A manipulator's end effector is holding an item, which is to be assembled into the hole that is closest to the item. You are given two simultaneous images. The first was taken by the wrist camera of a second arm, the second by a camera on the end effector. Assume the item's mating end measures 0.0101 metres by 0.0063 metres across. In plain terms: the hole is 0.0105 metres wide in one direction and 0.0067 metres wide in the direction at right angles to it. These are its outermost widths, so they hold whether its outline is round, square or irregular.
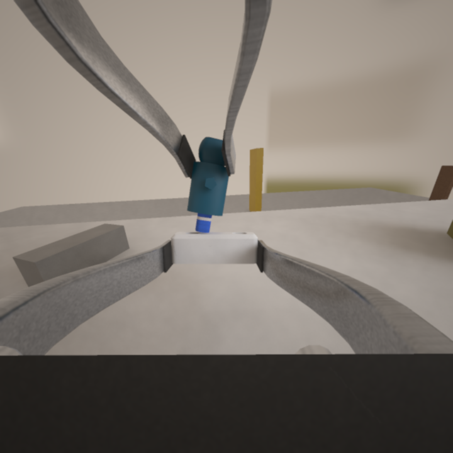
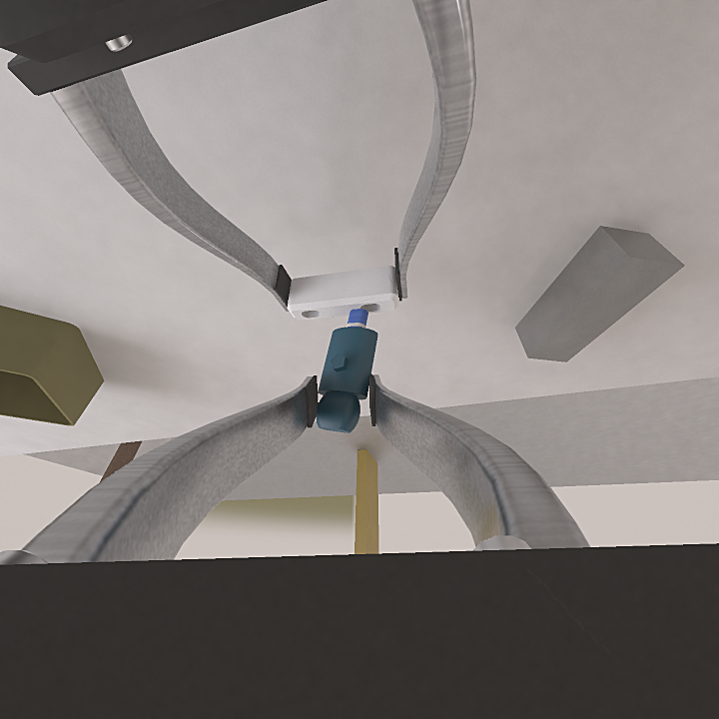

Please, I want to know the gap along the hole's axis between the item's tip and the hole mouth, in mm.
0.9 mm
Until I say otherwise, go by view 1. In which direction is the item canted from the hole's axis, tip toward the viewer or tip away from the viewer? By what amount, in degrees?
away, 2 degrees
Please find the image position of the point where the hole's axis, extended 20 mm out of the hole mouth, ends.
[192, 204]
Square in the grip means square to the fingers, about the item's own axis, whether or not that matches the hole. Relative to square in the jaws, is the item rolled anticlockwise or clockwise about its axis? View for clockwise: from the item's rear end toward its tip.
anticlockwise
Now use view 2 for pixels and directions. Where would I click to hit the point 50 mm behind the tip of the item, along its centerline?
[339, 404]
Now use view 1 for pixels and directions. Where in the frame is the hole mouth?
[193, 233]
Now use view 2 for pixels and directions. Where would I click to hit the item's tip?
[359, 312]
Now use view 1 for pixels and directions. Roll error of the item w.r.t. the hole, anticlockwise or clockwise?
anticlockwise
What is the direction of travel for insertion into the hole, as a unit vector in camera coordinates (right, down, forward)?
[0.00, 0.99, 0.15]
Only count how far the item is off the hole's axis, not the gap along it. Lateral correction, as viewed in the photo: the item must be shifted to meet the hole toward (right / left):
Left
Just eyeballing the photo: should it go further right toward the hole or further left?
It should go further left.
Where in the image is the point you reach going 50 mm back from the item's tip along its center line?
[213, 158]
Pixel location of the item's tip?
[202, 231]
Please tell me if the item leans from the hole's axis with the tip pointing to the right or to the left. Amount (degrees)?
left, 9 degrees
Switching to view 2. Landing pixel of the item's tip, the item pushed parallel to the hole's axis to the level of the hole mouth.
[359, 310]
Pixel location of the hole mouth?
[370, 307]
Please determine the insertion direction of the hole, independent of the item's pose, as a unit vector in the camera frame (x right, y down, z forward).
[0.02, -0.91, 0.41]
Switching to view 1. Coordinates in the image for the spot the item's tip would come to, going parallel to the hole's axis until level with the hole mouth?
[202, 232]
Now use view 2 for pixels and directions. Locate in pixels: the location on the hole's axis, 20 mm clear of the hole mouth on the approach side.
[370, 342]
